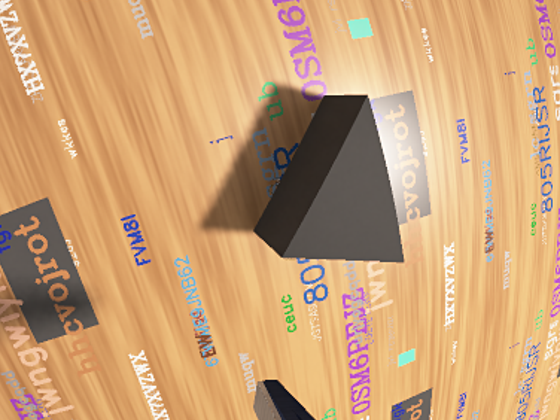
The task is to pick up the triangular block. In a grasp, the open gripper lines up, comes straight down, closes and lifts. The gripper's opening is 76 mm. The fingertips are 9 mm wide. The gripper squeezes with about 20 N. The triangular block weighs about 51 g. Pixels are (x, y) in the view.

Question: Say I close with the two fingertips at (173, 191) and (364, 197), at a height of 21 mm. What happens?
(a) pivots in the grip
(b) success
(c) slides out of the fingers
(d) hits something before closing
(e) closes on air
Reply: d
